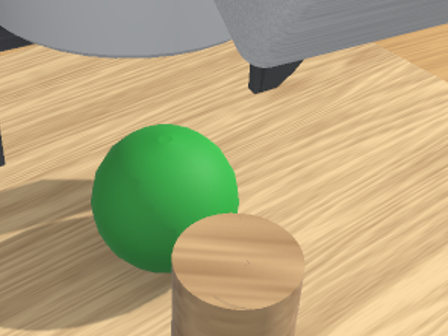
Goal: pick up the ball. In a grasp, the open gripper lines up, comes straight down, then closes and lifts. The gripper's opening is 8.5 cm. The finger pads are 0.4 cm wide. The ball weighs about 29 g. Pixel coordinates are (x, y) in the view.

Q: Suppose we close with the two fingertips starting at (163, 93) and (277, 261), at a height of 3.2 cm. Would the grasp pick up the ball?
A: No.
